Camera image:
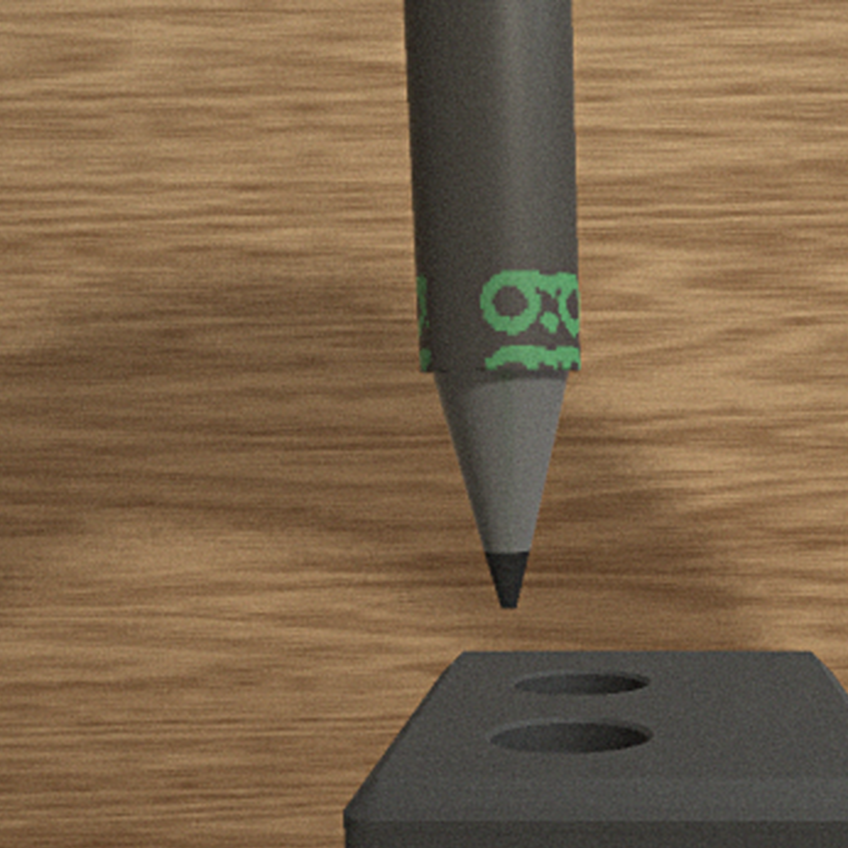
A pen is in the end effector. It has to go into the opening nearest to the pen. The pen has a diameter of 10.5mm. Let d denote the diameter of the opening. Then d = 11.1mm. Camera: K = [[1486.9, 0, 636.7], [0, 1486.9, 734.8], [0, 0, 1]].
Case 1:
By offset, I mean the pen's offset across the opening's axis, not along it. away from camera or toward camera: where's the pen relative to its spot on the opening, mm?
toward camera, 1 mm
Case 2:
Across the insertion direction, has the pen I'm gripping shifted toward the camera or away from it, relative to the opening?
It has shifted toward the camera.
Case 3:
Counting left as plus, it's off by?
4 mm
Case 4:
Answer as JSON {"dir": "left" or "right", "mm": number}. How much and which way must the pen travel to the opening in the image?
{"dir": "right", "mm": 4}
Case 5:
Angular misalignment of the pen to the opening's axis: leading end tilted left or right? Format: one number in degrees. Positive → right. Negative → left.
1
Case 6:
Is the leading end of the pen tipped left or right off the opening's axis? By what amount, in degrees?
Right, 1°
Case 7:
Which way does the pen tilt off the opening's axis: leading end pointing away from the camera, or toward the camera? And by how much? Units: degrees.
Toward, 1°
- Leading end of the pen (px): (508, 608)
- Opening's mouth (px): (569, 734)
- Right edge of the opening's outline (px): (648, 733)
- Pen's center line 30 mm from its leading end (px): (492, 138)
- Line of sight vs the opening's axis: 77°
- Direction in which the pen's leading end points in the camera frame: [0.02, 0.98, 0.21]
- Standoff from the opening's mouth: 9 mm
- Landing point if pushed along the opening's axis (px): (511, 739)
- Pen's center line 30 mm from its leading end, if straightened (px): (499, 137)
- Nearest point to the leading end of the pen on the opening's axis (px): (567, 604)
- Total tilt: 1°
